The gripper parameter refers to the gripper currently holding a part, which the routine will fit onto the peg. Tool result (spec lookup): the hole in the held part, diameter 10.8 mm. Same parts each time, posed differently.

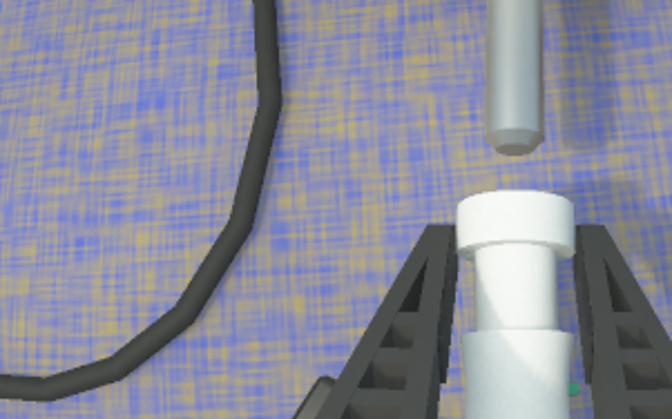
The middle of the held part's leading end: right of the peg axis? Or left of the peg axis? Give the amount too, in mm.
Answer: Right, 0.1 mm
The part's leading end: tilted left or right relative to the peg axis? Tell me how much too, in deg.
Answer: Left, 0.3 degrees

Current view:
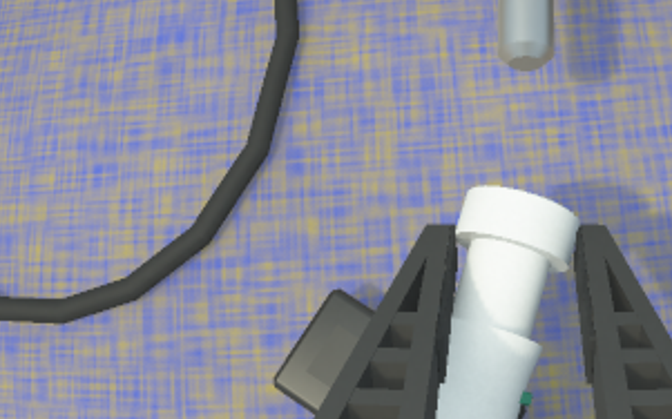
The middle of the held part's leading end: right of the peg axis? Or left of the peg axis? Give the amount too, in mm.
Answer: Left, 0.4 mm
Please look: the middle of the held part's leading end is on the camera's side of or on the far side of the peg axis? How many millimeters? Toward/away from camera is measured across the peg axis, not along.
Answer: Camera's side, 1.9 mm
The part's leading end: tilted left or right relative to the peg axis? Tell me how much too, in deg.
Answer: Right, 15.3 degrees

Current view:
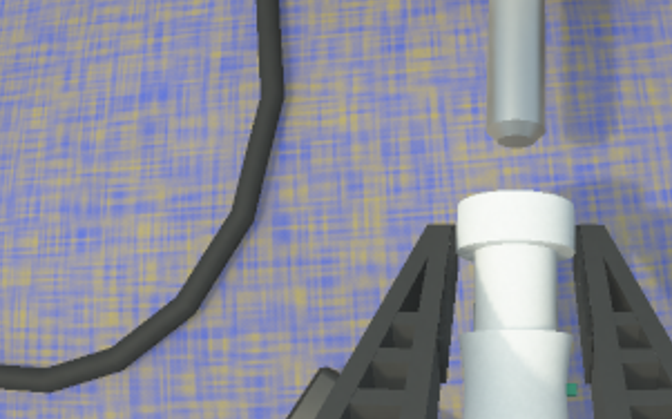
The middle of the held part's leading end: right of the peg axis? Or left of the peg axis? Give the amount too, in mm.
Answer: 0.0 mm
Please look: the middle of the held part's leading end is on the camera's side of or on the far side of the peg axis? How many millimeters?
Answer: 0.0 mm
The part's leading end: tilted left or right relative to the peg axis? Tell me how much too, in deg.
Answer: 0.0 degrees

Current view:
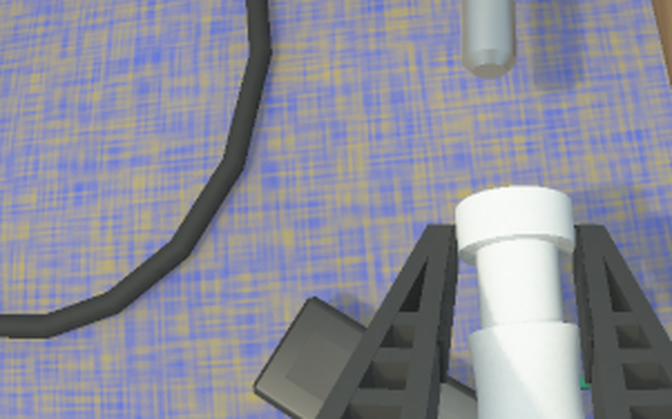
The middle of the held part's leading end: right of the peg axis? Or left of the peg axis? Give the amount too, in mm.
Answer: Right, 3.6 mm
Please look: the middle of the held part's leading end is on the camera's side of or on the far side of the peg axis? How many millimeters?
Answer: Camera's side, 6.0 mm
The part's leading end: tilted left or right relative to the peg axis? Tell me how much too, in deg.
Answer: Left, 2.6 degrees

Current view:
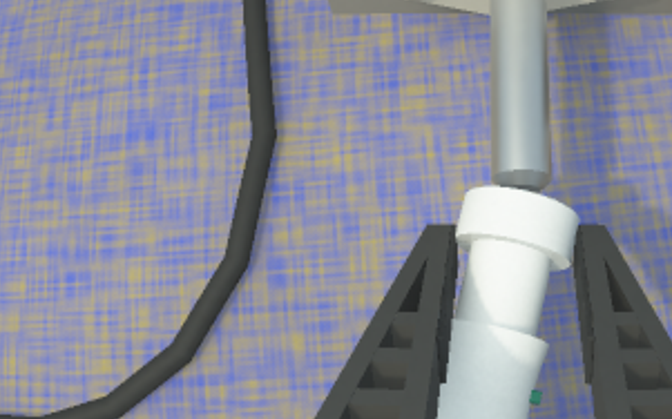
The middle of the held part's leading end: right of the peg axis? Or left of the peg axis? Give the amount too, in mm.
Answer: 0.0 mm
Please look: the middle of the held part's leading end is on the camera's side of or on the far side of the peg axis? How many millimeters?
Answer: Camera's side, 0.1 mm
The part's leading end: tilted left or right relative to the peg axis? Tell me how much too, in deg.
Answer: Right, 13.4 degrees

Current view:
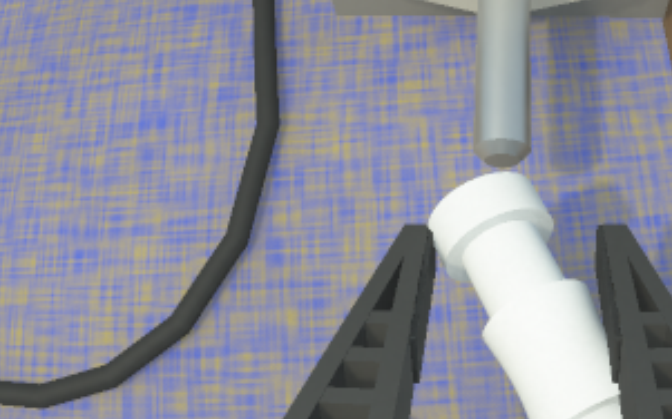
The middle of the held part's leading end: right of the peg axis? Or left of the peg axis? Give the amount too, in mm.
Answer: Left, 3.5 mm
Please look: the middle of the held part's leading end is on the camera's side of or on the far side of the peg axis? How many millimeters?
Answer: Camera's side, 3.9 mm
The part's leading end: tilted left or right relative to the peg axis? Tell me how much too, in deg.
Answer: Left, 24.3 degrees

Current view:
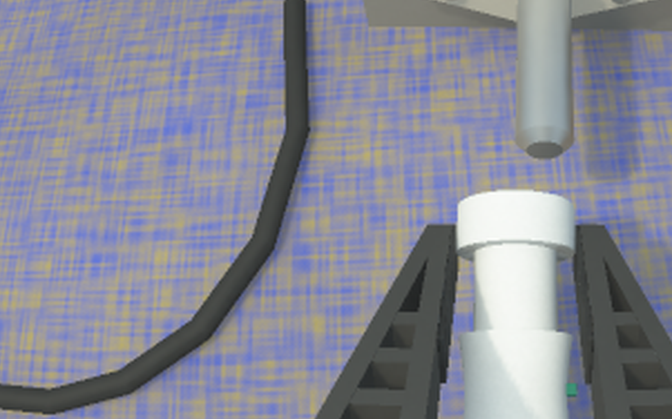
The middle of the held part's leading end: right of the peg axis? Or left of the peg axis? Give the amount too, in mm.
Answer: Left, 4.8 mm
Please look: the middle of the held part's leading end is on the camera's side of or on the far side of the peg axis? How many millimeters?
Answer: Camera's side, 0.4 mm
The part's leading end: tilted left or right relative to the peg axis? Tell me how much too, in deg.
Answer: Left, 0.5 degrees
